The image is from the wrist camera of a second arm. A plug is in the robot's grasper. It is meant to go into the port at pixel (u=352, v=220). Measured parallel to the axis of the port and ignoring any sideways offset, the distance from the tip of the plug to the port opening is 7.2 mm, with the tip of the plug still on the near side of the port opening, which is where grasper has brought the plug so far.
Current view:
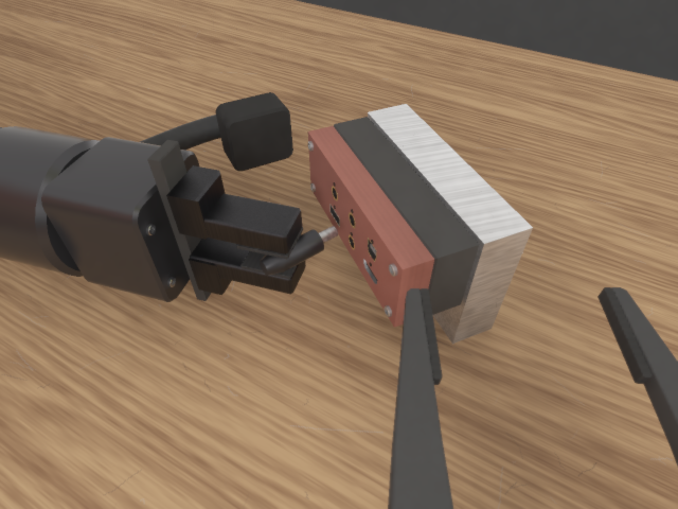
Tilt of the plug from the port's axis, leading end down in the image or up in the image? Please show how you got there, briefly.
Leading end at (335, 230)
30 mm back along its center line: (282, 258)
If it were straight, that would be at (275, 248)
The difference has a component of 11.3 px down in the image
At about 2.19 px/mm, that's 11.3 / 2.19 = 5.2 mm
Its rear end leans asin(5.2 / 30) = 10° that way, so its leading end points up in the image
=> up
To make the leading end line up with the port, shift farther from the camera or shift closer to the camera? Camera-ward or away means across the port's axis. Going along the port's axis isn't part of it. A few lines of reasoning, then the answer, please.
Leading end at (335, 230), port at (352, 220)
Gap along the axis ≈ 7.2 mm
Pushed straight in, it lands at (349, 226)
Its miss has a component of 4.1 px farther from the camera
Scale that way ≈ 0.64 px/mm
Offset = 4.1 / 0.64 = 6.4 mm
=> closer
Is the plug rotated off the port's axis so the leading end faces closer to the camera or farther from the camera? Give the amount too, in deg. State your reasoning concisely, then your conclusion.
If it were straight, the plug would be seen about 74° from end-on
It's seen about 64° from end-on
Its rear end leans 74 - 64 = 10° closer to the camera, so its leading end points farther from the camera
=> farther, 10°
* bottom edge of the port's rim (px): (353, 226)
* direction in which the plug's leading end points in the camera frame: [0.80, -0.44, 0.42]
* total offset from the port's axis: 6.8 mm
